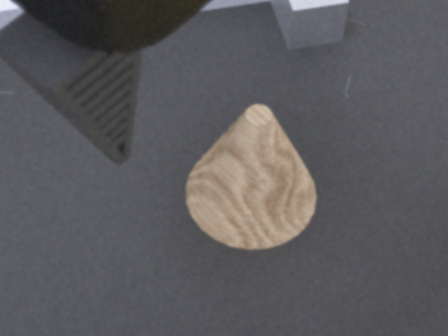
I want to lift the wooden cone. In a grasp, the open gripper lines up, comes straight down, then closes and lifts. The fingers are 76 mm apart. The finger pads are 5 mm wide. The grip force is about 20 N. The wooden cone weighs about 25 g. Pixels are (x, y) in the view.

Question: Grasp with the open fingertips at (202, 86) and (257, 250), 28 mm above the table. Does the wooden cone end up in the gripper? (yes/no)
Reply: no
